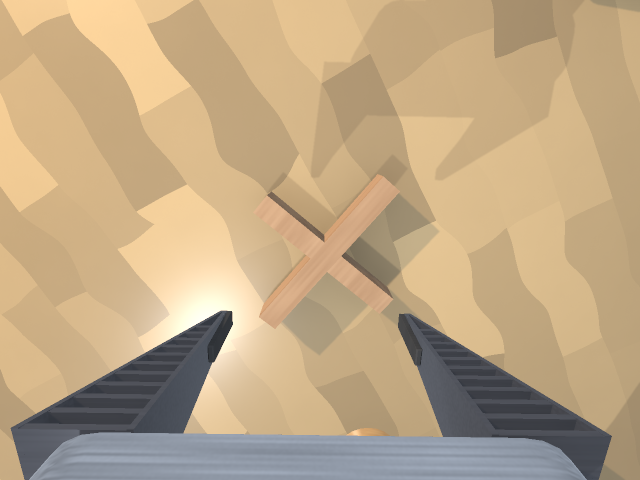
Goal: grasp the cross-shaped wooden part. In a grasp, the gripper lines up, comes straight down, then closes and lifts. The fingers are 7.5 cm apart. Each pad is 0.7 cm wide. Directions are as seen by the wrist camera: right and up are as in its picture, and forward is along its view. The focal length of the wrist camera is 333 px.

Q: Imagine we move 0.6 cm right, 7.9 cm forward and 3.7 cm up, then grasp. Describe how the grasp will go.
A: It's held firmly, and lifts cleanly.

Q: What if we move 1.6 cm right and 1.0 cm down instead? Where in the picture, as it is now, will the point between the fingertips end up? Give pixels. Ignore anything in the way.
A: [351, 341]

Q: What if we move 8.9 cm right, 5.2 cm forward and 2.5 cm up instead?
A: [462, 257]
